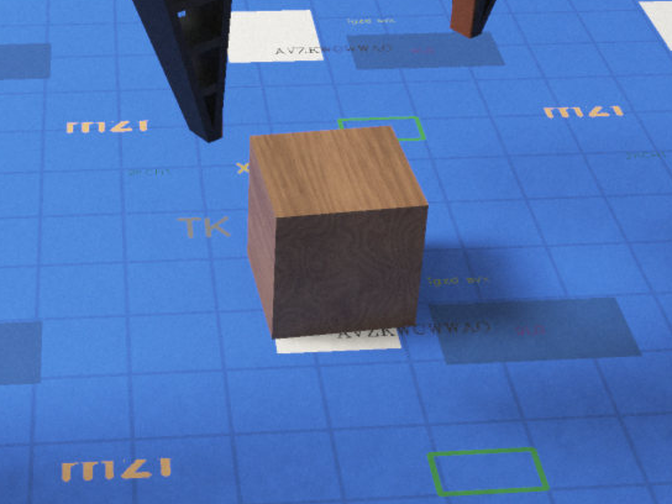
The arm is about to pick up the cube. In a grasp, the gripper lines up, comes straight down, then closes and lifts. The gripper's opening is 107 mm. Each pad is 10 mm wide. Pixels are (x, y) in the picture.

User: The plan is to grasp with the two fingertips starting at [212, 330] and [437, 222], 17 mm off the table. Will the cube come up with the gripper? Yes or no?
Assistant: Yes
